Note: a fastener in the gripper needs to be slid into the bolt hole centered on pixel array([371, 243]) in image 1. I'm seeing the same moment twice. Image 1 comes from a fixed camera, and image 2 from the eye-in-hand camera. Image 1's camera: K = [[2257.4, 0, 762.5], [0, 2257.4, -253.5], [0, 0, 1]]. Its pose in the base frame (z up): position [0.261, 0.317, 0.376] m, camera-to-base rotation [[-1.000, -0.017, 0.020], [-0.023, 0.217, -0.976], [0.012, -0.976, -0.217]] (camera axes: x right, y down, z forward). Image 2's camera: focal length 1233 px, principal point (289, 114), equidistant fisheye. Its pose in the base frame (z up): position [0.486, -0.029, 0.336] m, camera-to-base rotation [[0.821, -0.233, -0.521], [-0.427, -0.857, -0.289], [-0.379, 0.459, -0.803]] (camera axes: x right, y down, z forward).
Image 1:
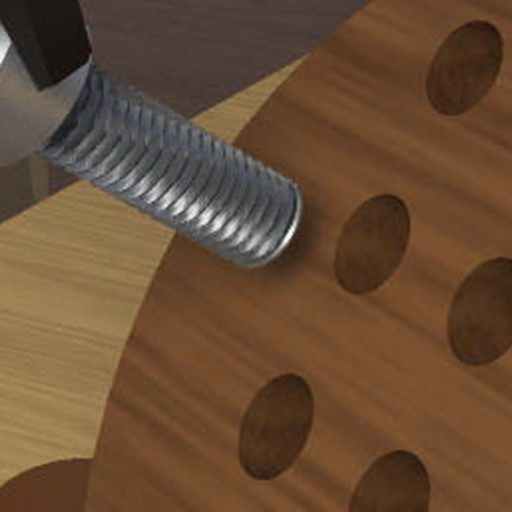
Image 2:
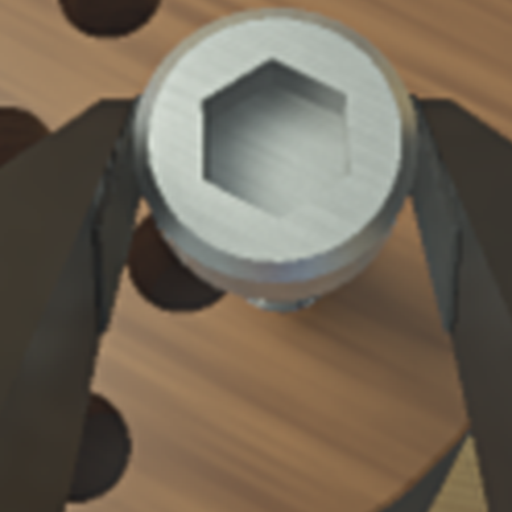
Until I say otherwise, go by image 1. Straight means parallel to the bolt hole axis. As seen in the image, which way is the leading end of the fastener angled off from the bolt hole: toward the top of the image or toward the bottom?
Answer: bottom

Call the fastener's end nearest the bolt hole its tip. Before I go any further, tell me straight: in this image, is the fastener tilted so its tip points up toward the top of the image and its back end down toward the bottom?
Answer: No

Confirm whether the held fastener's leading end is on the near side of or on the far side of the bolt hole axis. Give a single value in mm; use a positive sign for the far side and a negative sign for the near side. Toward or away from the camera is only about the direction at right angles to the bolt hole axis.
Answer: +17.3

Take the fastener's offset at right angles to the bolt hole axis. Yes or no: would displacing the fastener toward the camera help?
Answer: Yes

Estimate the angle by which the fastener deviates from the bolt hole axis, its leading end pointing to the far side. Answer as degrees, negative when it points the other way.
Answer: -1

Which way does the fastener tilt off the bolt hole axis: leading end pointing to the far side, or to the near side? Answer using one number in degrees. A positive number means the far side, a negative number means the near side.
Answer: -1
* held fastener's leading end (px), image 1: (269, 225)
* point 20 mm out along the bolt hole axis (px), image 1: (301, 211)
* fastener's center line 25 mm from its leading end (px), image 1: (180, 174)
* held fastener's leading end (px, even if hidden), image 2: (281, 256)
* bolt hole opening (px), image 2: (183, 257)
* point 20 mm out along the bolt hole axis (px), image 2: (174, 229)
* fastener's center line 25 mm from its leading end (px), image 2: (280, 230)
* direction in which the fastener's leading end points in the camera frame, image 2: [0.00, 0.27, 0.96]
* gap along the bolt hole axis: 12.2 mm
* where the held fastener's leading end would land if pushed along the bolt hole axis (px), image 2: (281, 271)
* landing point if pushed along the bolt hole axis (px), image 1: (312, 244)

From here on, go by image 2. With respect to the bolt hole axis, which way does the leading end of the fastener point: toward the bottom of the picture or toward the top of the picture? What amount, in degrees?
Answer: 5° up
